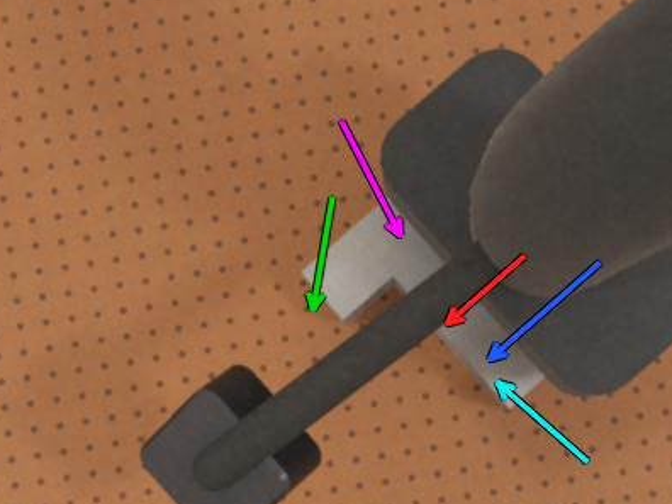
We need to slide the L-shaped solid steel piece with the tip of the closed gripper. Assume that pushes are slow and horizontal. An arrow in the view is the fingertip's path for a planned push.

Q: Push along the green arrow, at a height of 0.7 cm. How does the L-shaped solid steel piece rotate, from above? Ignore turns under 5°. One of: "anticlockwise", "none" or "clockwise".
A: anticlockwise
